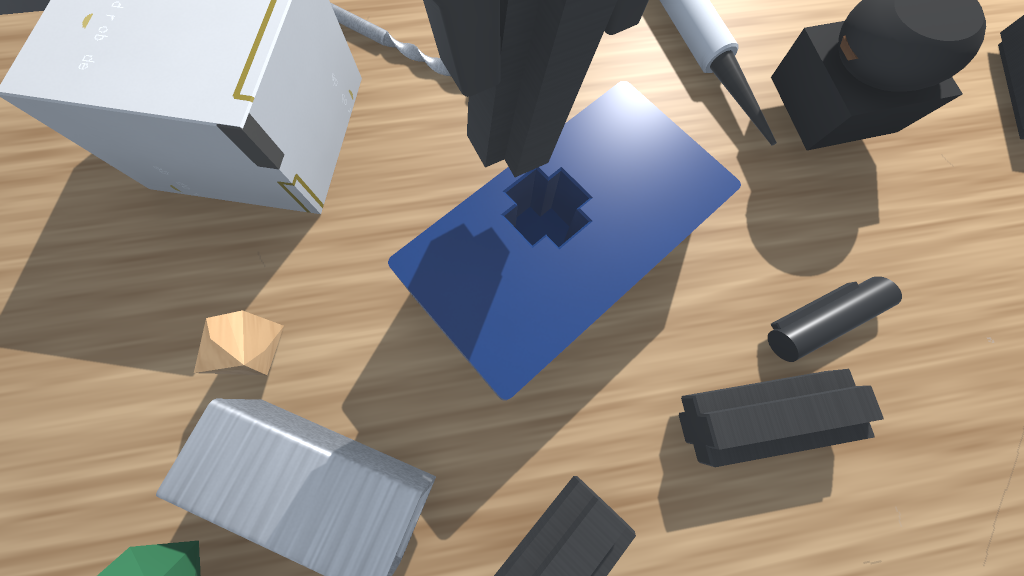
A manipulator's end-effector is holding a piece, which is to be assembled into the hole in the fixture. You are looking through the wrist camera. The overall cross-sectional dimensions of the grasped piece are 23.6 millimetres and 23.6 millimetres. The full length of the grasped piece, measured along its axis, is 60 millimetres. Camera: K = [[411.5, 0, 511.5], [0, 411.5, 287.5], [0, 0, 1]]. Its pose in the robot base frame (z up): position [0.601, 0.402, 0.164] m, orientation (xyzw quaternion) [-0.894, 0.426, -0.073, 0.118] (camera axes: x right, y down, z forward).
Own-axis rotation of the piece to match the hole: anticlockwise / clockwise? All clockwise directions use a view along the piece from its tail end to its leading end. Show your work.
Across its leading end, its midline runs from [478, 151] to [543, 124]
Matched to the hole, that would run from [483, 158] to [539, 118]
So it's rolled about 13° clockwise
Answer: Anticlockwise
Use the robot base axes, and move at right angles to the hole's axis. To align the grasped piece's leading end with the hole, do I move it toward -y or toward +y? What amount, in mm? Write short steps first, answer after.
Move to the right ≈ 14.0 mm, along [0.52, -0.86, 0.00]
Move away from the viewer ≈ -8.0 mm, along [0.86, 0.52, 0.00]
y: 14.0 × -0.86 + -8.0 × 0.52 = -16.2 mm
Answer: -y, 16.2 mm
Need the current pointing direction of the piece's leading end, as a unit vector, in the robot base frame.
[-0.02, 0.11, -0.99]
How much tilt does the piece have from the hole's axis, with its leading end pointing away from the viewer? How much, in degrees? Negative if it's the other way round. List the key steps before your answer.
Leading end at [511, 137]
30 mm back along its center line: [529, 60]
If it were straight, that would be at [515, 53]
The difference has a component of 4.2 px toward the viewer
At about 3.65 px/mm, that's 4.2 / 3.65 = 1.2 mm
Its tail end leans asin(1.2 / 30) = 2° that way, so its leading end points away from the viewer
Answer: 2
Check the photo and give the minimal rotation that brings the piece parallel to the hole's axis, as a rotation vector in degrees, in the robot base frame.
[-6, -1, 0]
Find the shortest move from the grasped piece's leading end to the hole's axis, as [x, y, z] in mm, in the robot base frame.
[0.4, -16.2, 0.0]
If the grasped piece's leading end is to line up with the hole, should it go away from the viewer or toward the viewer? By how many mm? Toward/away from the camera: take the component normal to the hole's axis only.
Toward, 8.0 mm
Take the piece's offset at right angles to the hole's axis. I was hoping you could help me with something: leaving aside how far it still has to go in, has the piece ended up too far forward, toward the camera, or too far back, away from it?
back
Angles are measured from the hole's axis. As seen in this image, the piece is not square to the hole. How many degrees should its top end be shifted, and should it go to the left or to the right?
6 degrees, to the left
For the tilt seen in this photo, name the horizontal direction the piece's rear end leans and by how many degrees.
Right, 6°
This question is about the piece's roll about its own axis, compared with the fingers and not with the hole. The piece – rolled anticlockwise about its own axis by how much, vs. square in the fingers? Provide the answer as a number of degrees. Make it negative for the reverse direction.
0
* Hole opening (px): [547, 206]
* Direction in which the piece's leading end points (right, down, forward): [-0.13, 0.22, 0.97]
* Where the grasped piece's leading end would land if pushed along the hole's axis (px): [509, 179]
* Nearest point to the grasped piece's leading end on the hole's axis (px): [556, 168]
